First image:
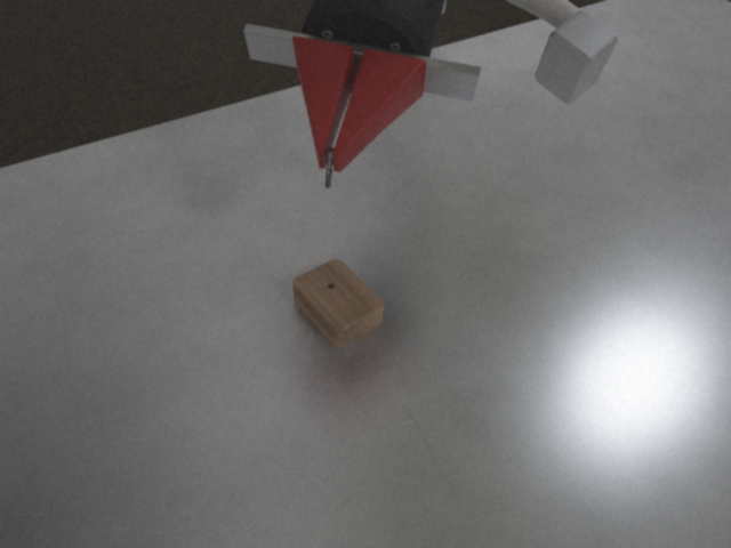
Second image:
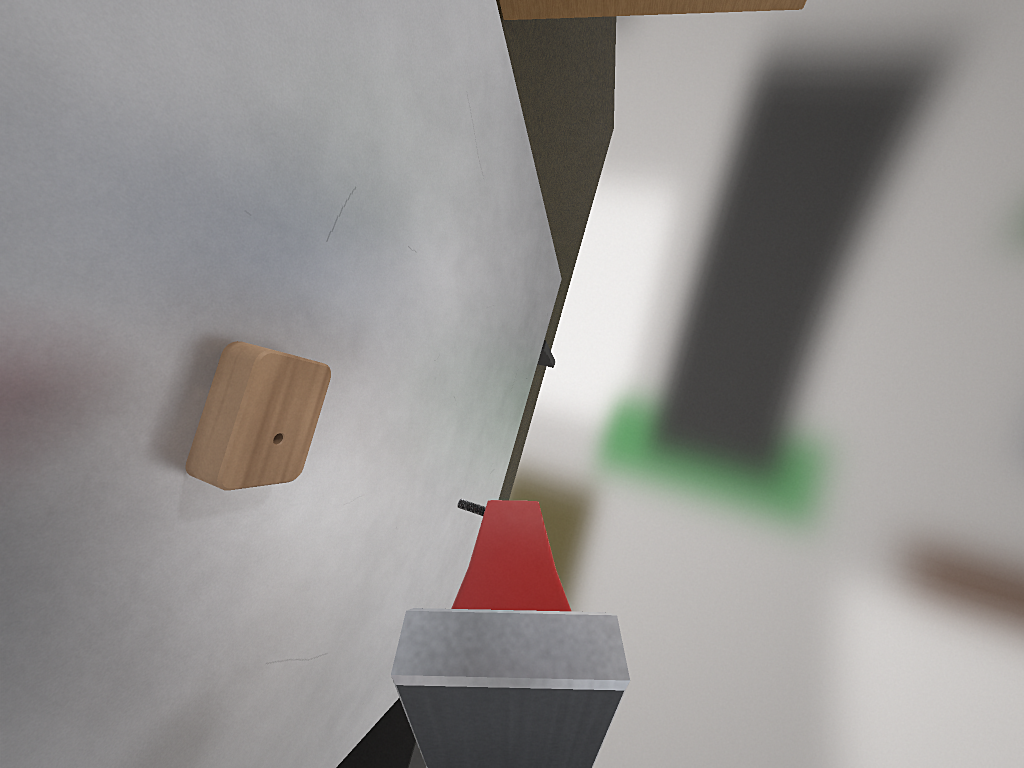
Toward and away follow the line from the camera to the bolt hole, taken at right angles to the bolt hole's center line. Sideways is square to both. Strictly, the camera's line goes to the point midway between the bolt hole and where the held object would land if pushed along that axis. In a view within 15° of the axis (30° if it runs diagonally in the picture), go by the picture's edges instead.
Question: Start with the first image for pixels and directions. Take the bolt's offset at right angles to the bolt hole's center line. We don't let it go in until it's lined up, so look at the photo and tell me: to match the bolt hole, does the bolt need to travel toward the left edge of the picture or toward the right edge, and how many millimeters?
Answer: Toward the right edge, 1.4 mm

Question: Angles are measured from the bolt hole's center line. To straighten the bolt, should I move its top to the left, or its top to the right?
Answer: Top to the left

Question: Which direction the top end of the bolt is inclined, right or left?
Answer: It is inclined to the right.

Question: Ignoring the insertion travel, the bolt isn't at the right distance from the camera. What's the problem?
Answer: It's too close to the camera.
